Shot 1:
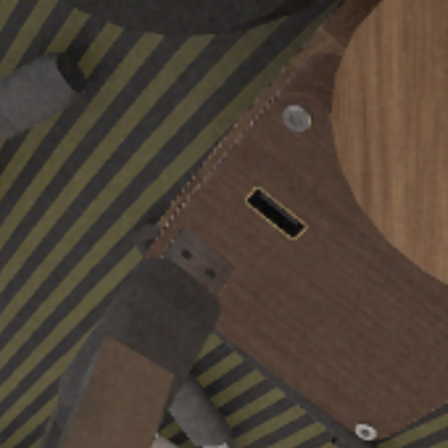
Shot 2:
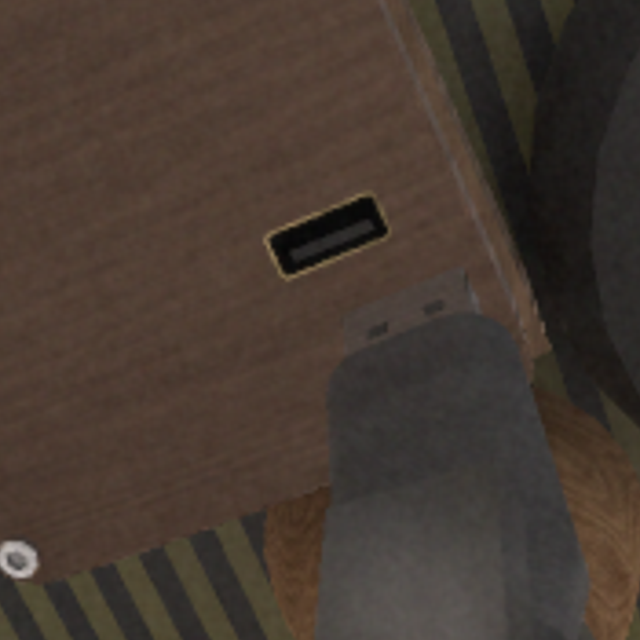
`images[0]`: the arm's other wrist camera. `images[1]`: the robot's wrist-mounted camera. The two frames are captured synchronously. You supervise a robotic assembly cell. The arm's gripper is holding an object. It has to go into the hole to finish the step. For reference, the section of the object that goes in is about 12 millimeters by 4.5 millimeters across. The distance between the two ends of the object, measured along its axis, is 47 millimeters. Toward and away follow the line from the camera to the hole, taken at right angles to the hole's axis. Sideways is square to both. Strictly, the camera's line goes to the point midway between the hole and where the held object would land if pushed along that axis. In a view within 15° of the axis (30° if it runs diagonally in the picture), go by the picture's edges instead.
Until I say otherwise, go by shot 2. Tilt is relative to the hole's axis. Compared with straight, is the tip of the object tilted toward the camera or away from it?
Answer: The tip is tilted 7.3° toward the camera.

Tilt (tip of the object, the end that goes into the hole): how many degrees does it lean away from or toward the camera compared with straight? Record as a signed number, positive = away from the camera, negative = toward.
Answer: -7.3°

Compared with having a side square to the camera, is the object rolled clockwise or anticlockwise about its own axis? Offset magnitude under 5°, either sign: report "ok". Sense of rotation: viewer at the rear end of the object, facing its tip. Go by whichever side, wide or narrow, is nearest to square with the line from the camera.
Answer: Anticlockwise

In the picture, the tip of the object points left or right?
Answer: left
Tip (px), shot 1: (203, 253)
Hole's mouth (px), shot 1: (275, 213)
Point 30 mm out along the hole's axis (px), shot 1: (213, 312)
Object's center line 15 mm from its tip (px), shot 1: (172, 302)
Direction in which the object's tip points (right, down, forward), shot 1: [0.22, -0.64, 0.74]
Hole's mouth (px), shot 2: (327, 235)
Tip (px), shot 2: (410, 308)
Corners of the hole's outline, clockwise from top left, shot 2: (265, 237), (371, 193), (390, 234), (285, 277)
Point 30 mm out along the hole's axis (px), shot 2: (315, 343)
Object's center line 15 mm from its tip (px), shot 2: (425, 396)
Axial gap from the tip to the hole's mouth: 23 mm
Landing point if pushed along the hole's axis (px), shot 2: (404, 232)
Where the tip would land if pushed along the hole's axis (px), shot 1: (252, 181)

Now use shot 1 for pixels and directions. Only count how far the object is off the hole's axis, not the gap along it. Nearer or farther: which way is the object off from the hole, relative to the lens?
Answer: Nearer

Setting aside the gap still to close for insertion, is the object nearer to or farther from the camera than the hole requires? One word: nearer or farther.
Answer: nearer
